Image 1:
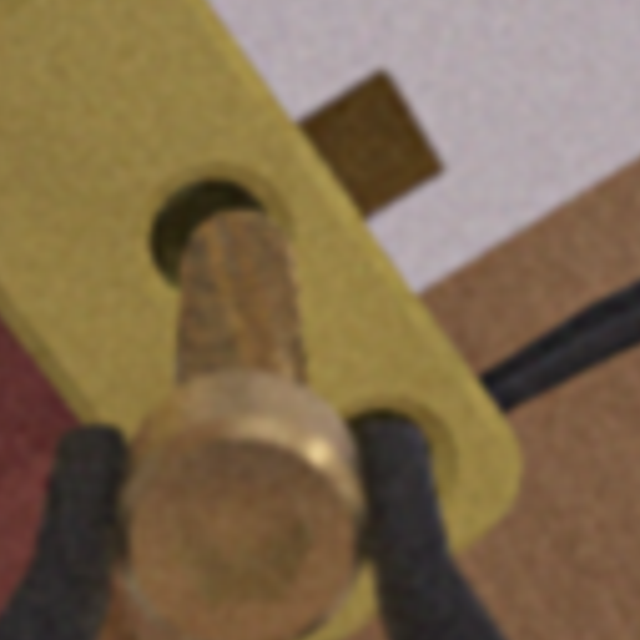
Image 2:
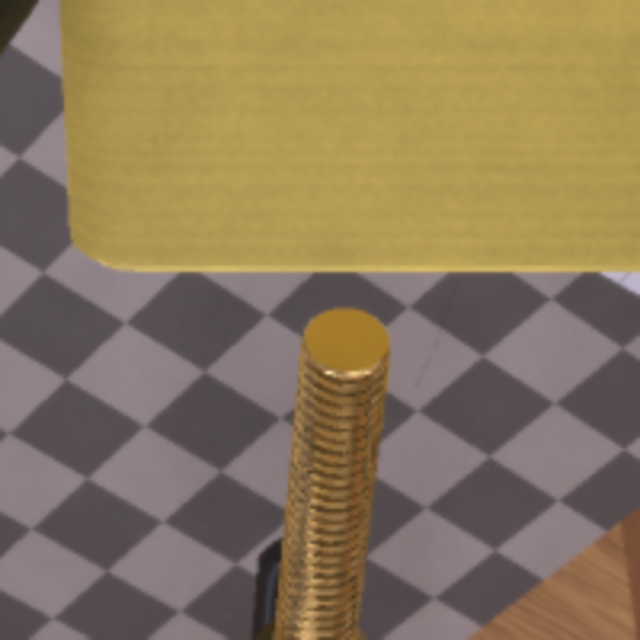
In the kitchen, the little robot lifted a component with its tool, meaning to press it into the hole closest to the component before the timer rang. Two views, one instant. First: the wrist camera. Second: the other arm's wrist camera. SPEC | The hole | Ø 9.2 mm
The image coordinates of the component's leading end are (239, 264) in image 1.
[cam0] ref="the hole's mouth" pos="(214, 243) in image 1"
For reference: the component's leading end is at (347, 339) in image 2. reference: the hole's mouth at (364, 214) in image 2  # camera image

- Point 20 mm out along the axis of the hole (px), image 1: (273, 320)
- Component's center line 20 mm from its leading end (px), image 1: (240, 357)
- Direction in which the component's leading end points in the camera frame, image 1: [-0.02, -0.20, 0.98]
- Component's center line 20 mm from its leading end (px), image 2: (328, 509)
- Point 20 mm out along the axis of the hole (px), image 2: (365, 422)
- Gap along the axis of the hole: 11.5 mm
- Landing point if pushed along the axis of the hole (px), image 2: (345, 217)
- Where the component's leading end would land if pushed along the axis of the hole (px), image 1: (207, 224)
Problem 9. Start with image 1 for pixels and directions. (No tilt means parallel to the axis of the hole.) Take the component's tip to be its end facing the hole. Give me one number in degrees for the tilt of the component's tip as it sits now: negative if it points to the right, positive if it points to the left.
-11.5°
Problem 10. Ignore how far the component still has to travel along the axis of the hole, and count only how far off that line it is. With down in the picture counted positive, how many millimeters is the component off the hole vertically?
-1.5 mm
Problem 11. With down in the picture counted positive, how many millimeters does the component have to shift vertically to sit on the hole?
1.5 mm
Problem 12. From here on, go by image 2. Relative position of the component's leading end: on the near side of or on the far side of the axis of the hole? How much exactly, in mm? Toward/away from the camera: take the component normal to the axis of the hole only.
0.4 mm to the near side
